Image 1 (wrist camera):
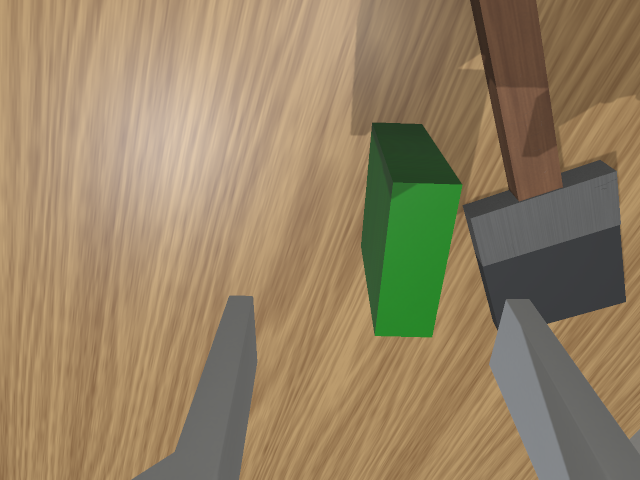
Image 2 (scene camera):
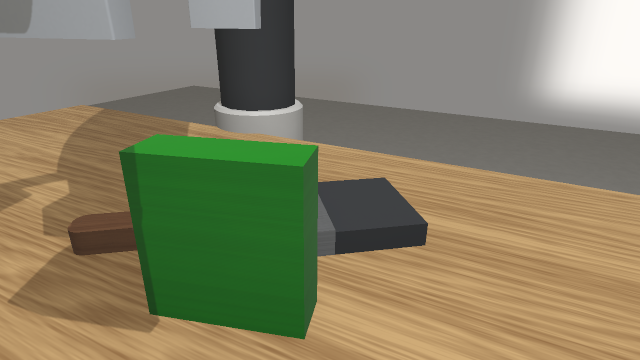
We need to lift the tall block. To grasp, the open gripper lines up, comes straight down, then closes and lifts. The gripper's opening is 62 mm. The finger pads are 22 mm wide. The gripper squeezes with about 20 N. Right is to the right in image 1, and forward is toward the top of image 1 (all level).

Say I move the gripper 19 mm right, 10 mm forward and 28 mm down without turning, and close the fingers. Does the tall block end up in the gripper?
No.
